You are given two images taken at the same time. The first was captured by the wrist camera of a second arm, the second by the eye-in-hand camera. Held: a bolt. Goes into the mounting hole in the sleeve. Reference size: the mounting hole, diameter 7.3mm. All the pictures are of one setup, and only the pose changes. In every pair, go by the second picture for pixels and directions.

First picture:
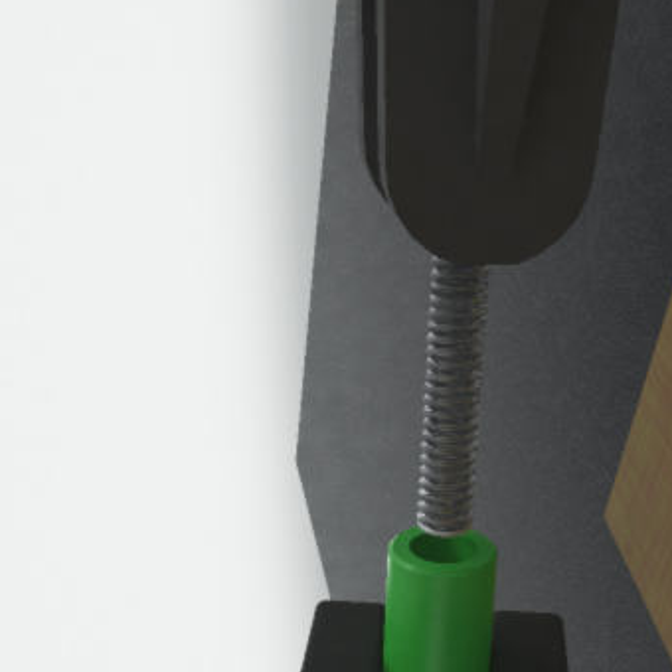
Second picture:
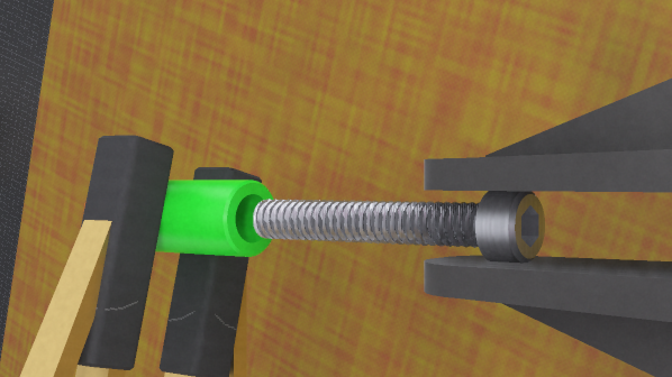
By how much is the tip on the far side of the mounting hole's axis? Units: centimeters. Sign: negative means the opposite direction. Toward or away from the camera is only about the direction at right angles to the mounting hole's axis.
0.00
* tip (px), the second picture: (265, 218)
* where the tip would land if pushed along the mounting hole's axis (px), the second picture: (252, 218)

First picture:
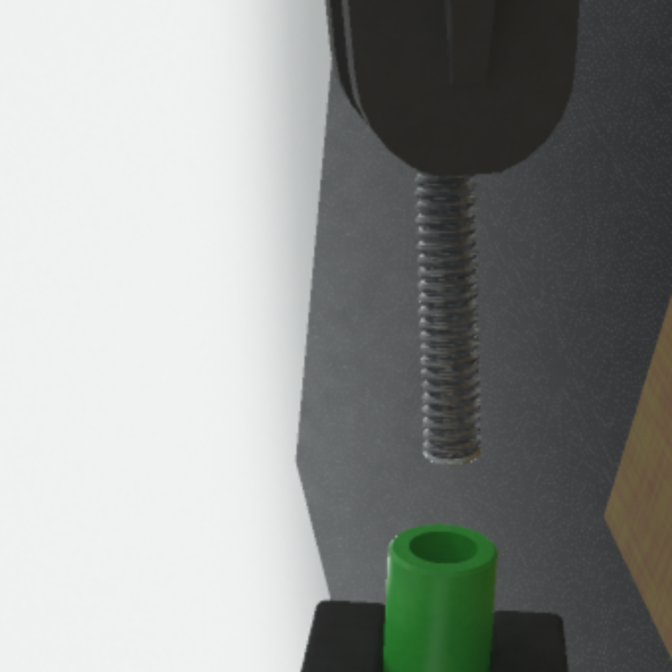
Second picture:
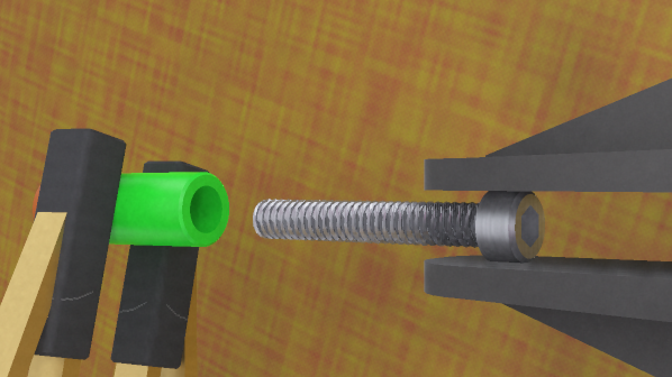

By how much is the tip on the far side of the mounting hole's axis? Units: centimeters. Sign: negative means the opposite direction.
0.01
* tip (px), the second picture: (265, 218)
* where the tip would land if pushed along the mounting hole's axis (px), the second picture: (206, 218)

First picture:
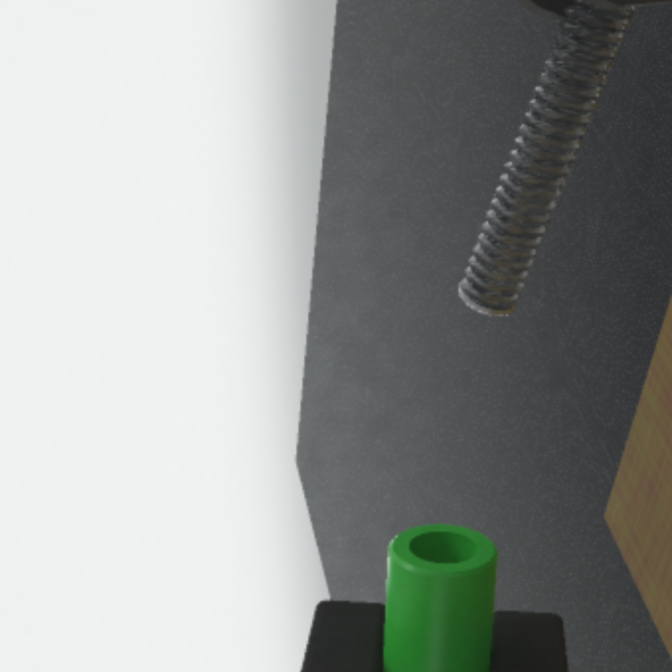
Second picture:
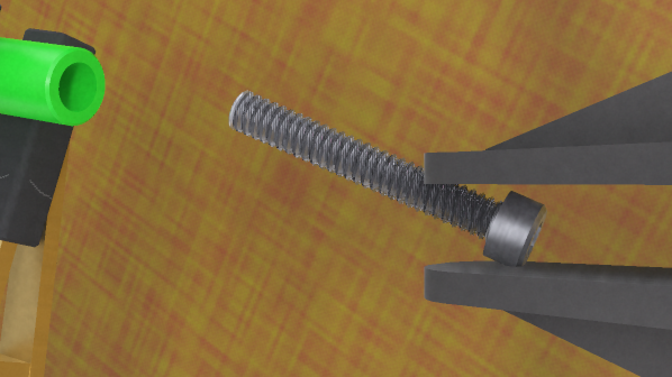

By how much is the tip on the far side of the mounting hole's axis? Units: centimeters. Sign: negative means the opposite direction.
0.28
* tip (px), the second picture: (239, 109)
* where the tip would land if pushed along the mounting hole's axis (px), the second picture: (92, 87)

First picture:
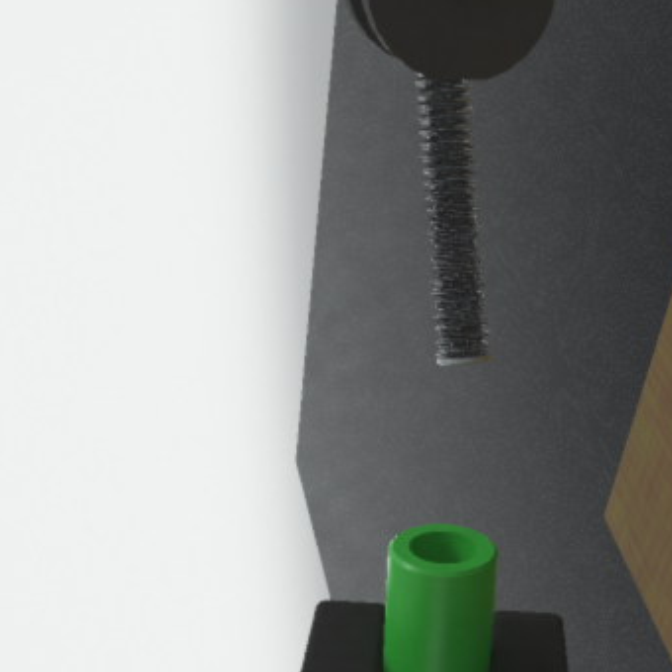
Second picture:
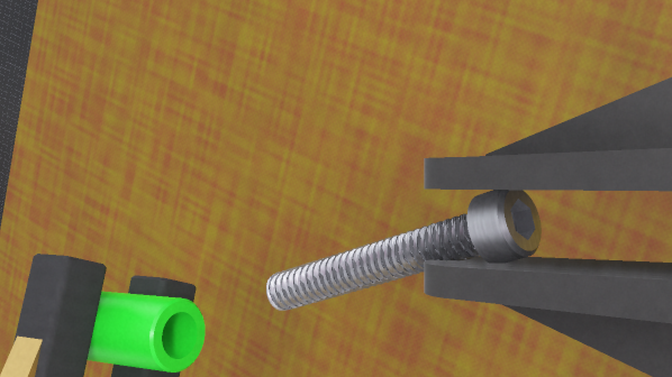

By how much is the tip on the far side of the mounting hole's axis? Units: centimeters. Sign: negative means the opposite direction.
0.16
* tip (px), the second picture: (279, 292)
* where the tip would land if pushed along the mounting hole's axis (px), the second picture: (194, 285)

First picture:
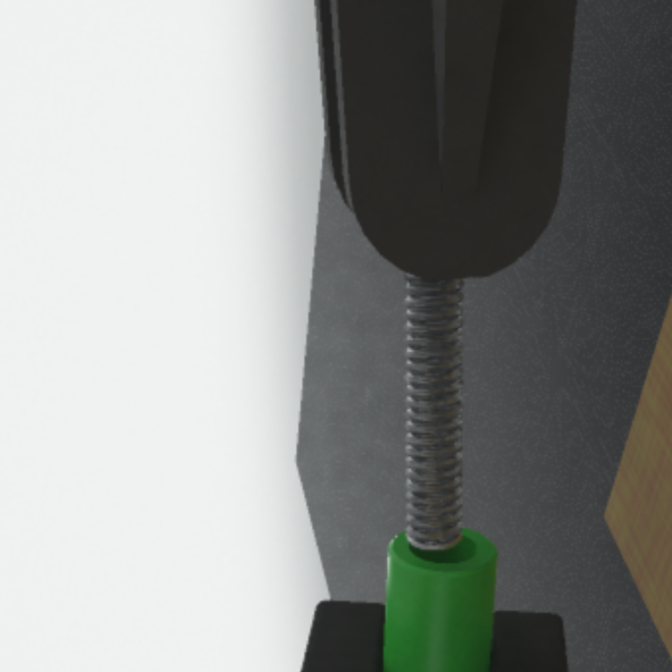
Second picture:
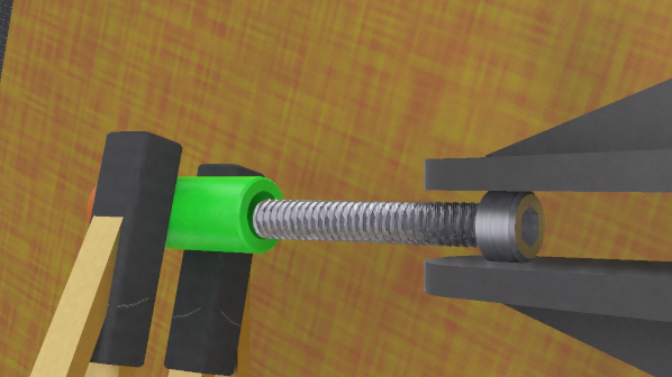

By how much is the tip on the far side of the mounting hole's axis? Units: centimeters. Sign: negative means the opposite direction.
-0.11
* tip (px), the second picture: (265, 218)
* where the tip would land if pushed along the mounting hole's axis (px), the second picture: (258, 218)

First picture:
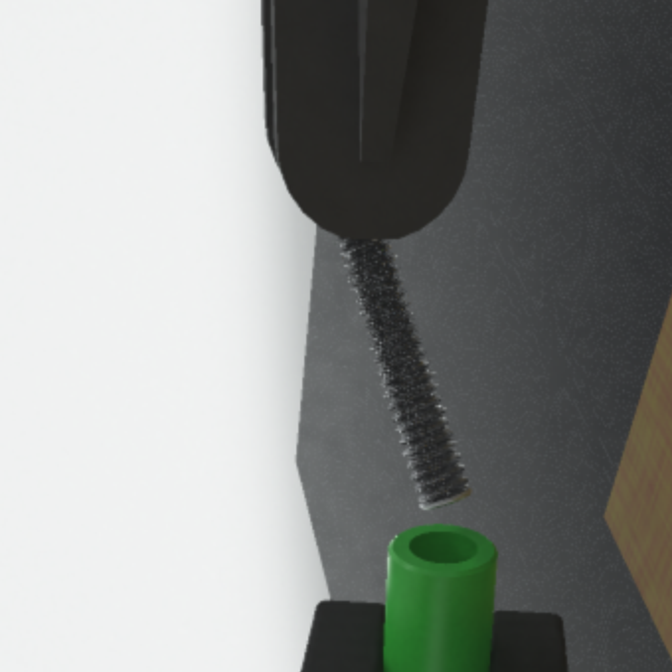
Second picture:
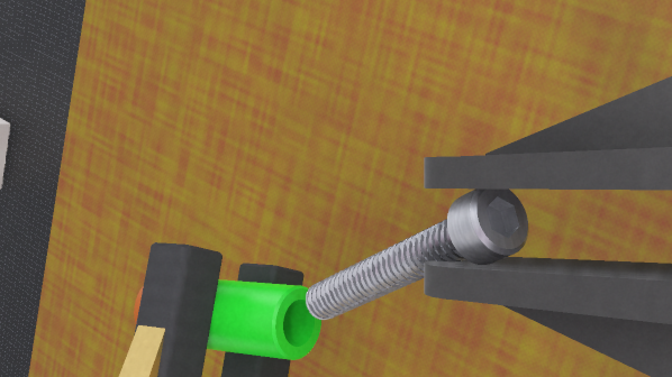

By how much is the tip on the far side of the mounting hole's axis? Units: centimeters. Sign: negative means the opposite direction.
0.03
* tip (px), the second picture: (321, 302)
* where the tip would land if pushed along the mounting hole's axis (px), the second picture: (303, 300)
